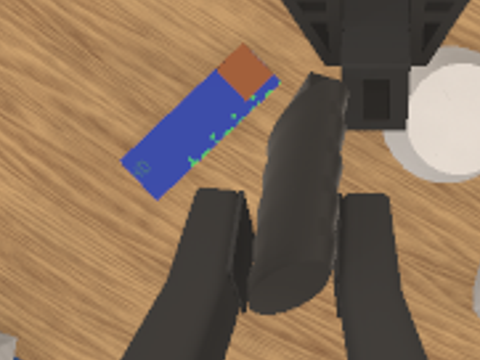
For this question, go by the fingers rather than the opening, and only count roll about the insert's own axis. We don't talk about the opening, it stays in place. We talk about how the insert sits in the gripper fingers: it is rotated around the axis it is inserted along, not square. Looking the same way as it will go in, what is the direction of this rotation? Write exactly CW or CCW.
CW
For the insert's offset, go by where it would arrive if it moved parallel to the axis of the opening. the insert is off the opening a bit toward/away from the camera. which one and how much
toward, 4.6 mm
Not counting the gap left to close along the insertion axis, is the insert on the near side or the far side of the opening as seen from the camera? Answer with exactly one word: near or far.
near
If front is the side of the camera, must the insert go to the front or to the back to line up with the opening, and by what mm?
To the back, 4.6 mm.
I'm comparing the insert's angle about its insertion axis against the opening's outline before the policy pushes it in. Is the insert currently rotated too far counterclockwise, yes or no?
No.
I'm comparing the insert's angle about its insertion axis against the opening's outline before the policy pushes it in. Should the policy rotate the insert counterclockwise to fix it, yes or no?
Yes.
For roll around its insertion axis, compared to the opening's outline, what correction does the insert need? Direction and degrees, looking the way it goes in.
Counterclockwise 25°
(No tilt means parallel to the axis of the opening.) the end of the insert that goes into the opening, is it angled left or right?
right
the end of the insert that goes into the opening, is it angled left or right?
right
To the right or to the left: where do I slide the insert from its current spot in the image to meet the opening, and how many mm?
To the right, 15.3 mm
